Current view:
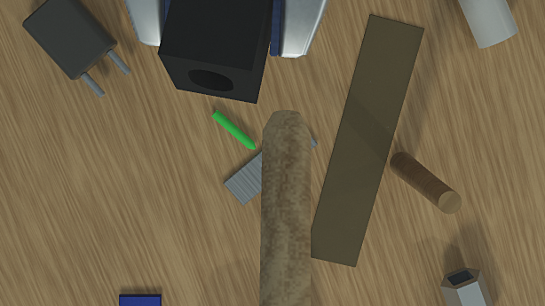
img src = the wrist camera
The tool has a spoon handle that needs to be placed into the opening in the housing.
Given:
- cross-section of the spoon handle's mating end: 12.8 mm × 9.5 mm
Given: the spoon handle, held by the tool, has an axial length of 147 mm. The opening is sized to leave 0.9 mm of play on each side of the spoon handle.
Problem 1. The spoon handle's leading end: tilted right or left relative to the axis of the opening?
Left
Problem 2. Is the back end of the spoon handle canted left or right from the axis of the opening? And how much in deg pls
Right, 10 degrees
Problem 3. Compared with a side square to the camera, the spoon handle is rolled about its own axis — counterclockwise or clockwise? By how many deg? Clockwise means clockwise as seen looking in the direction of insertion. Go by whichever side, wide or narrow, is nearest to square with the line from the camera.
Counterclockwise, 10 degrees
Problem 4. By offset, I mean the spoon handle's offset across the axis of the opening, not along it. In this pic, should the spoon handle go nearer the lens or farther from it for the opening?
Farther
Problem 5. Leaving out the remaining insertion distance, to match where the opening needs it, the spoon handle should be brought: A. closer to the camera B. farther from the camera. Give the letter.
B
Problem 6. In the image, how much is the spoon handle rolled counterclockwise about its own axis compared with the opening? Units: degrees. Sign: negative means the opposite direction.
10
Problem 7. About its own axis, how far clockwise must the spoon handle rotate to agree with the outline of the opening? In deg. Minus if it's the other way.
10
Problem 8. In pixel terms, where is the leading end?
x=287, y=115
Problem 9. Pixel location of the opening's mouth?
x=210, y=80
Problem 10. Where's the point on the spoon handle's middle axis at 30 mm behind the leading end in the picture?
x=285, y=260
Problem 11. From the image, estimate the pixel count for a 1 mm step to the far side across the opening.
1.2
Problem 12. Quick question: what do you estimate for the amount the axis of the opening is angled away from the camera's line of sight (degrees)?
73 degrees
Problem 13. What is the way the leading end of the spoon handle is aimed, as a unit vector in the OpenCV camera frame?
[0.01, -0.98, 0.19]
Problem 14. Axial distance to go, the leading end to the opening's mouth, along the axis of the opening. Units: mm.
11.8 mm
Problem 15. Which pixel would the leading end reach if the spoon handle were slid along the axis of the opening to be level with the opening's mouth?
x=297, y=62
